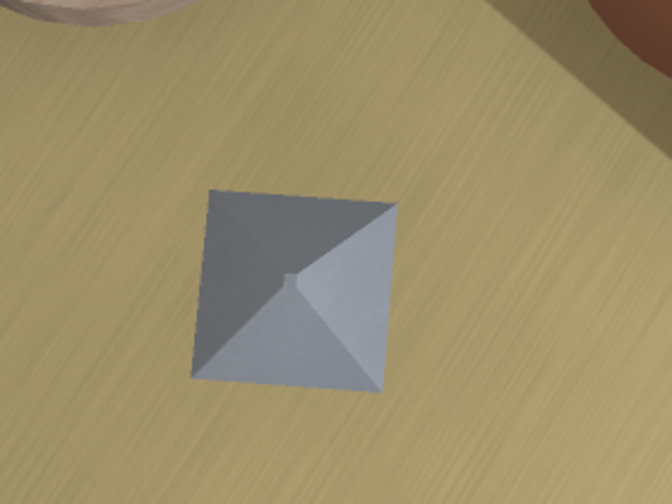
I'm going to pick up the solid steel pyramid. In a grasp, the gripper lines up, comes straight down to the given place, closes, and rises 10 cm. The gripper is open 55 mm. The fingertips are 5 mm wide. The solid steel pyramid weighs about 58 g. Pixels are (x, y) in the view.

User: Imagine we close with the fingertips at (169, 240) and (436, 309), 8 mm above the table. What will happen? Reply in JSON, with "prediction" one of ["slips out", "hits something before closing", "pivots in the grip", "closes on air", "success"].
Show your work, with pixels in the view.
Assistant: Way in: clear.
The fingers overlap it by 6 mm from their tips.
They meet a corner or a slope.
That's too steep for friction to hold.
Answer: {"prediction": "slips out"}
